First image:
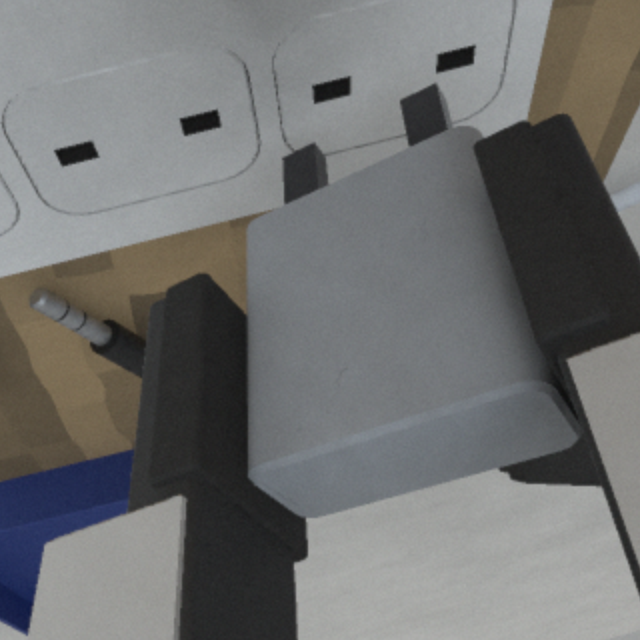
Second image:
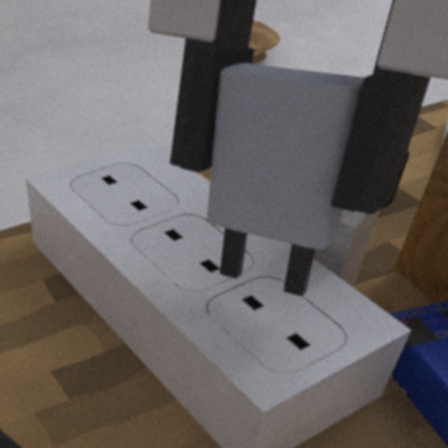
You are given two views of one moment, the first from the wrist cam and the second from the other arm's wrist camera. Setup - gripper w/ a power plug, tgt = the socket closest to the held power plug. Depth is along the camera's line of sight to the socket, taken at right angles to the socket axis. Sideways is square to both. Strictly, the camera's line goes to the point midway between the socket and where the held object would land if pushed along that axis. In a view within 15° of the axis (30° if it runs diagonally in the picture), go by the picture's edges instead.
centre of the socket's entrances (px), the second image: (274, 321)
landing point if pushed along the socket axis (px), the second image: (257, 306)
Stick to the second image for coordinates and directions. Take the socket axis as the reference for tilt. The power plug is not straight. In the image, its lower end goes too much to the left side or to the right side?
right
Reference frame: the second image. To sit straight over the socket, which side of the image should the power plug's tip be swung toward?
Left
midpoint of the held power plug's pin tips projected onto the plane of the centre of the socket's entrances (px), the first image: (345, 87)
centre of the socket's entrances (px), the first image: (393, 74)
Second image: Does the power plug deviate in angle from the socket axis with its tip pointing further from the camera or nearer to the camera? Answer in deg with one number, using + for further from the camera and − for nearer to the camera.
-13
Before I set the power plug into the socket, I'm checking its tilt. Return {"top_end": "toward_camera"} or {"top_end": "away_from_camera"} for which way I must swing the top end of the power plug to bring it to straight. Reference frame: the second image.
{"top_end": "toward_camera"}
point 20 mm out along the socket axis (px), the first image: (431, 159)
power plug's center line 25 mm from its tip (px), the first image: (376, 236)
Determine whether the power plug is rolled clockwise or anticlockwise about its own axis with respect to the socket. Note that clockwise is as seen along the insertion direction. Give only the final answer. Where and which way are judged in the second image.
anticlockwise
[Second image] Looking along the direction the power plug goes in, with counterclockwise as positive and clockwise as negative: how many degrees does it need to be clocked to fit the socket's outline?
-25°
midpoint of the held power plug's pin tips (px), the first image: (361, 127)
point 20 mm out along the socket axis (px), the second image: (286, 272)
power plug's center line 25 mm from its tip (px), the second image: (273, 208)
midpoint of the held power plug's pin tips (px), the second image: (261, 283)
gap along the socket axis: 9.8 mm
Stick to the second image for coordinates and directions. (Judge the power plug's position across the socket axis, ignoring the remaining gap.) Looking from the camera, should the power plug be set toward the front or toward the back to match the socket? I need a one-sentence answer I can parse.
It should be set toward the front.
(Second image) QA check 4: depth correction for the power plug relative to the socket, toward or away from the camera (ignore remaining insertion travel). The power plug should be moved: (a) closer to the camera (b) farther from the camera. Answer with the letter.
a
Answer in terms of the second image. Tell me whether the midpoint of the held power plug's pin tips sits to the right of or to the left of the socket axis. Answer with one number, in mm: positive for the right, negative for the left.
-6.7
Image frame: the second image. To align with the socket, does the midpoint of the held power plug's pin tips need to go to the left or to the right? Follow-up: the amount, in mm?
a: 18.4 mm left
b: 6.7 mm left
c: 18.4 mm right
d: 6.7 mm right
d
